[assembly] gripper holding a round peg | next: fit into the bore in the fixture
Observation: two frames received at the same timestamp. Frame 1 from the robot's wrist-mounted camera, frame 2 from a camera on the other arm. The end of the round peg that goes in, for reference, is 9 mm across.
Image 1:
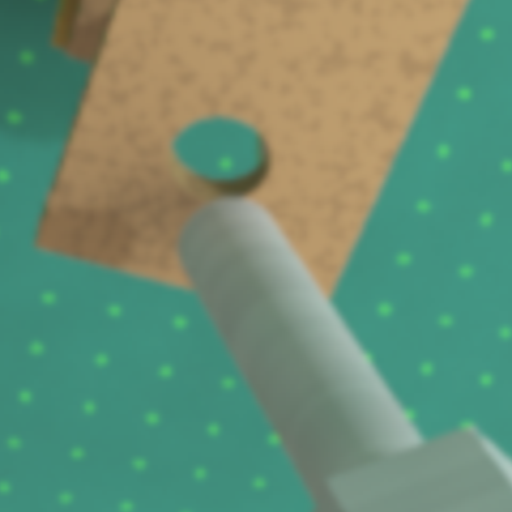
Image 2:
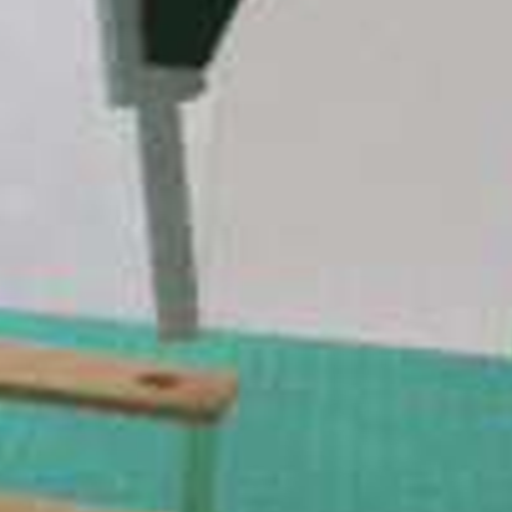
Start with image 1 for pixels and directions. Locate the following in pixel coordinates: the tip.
(227, 243)
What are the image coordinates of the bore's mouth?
(220, 159)
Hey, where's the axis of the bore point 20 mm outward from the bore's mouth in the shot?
(217, 291)
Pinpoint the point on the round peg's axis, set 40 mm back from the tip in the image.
(383, 494)
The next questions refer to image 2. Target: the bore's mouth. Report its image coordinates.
(160, 381)
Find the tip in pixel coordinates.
(180, 343)
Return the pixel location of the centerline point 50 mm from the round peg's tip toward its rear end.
(155, 82)
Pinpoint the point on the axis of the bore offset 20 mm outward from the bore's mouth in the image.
(166, 283)
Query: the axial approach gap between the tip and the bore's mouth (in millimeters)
8 mm
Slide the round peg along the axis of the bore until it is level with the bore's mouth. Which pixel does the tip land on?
(177, 380)
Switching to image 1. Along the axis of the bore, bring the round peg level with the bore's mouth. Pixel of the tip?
(227, 194)
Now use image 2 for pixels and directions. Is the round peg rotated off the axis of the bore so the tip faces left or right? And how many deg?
Right, 10°
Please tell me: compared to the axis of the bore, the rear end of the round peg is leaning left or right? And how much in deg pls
Left, 10°
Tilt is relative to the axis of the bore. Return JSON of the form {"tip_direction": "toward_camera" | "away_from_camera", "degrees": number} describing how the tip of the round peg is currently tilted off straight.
{"tip_direction": "toward_camera", "degrees": 15}
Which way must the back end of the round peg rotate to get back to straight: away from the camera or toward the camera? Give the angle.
Toward the camera, 15°
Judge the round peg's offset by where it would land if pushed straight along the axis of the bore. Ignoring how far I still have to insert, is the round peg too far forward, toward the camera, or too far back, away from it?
It's too far back.
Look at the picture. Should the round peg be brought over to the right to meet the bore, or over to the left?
left
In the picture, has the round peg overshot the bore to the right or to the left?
It has overshot to the right.
